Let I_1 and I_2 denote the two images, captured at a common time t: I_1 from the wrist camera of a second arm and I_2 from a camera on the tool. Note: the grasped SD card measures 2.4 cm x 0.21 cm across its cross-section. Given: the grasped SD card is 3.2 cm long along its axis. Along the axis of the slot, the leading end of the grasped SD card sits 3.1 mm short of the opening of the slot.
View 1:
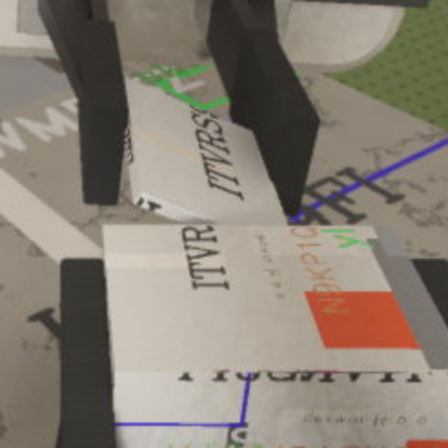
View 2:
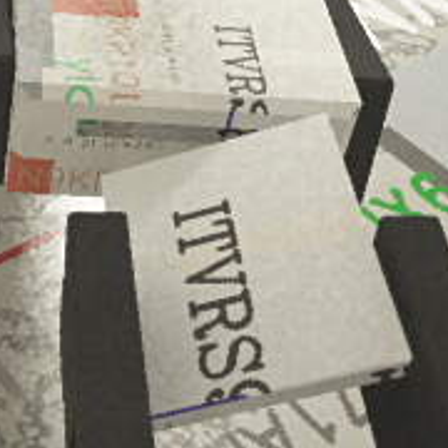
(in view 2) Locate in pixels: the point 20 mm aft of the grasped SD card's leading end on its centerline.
(245, 293)
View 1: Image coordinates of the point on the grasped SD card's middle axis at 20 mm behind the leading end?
(197, 149)
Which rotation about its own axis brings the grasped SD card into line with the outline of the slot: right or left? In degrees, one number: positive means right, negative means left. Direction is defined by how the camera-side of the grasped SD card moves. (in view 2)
26
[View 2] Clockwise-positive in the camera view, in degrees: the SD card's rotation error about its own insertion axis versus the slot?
-26°
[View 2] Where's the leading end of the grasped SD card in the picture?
(213, 150)
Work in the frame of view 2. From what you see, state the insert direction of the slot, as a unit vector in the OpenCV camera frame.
[0.02, -0.61, 0.79]
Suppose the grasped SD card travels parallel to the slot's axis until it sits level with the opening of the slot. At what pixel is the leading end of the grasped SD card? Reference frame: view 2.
(209, 131)
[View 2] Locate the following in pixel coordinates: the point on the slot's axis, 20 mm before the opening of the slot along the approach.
(217, 275)
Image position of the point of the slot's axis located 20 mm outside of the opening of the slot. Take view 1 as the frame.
(212, 167)
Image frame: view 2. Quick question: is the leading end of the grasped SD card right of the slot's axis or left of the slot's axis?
right
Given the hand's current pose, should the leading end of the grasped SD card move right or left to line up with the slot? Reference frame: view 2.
left
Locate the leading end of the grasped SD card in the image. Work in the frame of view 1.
(217, 231)
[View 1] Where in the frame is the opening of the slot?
(235, 249)
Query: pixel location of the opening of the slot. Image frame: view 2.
(190, 134)
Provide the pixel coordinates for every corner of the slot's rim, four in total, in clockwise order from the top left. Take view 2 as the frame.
(77, 118), (306, 133), (301, 150), (74, 136)
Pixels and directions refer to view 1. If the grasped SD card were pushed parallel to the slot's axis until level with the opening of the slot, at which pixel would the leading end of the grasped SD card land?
(221, 245)
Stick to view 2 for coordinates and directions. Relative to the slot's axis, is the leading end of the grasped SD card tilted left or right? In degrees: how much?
0 degrees
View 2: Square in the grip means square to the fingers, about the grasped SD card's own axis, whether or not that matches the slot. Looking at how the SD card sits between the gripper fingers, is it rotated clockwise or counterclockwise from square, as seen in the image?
Counterclockwise
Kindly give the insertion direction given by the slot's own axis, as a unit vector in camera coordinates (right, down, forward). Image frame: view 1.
[-0.03, 0.50, -0.87]
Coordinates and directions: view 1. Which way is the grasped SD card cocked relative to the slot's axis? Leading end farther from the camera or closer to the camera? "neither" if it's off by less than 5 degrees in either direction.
neither
